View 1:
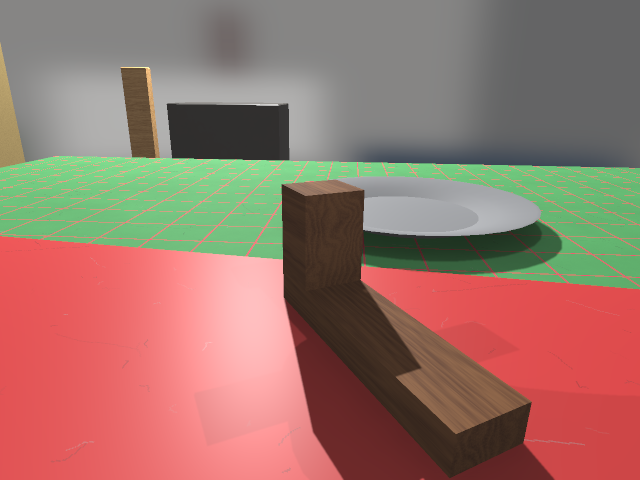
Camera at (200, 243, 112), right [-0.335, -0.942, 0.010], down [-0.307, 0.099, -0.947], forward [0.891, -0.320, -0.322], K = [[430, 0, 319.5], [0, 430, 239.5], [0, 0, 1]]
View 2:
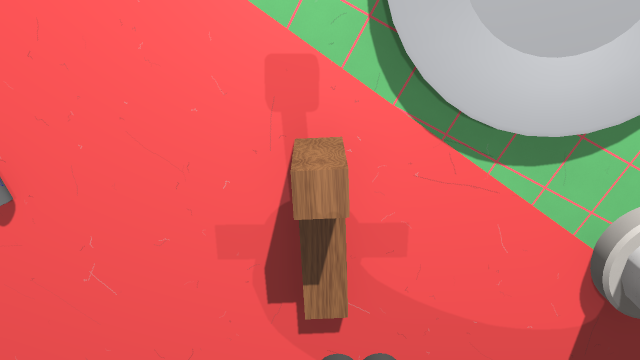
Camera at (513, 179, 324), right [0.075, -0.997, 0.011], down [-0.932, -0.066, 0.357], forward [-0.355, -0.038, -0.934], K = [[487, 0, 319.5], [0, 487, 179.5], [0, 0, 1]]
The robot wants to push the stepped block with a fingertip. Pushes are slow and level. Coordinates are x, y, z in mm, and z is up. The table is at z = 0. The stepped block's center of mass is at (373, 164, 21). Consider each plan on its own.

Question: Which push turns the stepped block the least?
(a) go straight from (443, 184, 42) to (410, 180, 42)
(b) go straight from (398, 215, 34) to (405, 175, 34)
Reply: (a)

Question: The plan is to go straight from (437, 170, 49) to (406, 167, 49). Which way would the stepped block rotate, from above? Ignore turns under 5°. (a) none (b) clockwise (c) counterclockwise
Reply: a

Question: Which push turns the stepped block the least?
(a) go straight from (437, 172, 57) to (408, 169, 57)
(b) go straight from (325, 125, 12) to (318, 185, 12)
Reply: (a)

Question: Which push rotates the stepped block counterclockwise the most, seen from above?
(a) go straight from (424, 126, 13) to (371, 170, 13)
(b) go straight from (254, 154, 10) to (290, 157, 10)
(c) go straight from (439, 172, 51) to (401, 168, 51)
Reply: (a)

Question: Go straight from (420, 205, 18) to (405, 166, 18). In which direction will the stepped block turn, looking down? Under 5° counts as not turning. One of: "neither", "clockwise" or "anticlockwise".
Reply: clockwise

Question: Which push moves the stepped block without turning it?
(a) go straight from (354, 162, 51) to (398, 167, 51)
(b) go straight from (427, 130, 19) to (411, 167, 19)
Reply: (a)
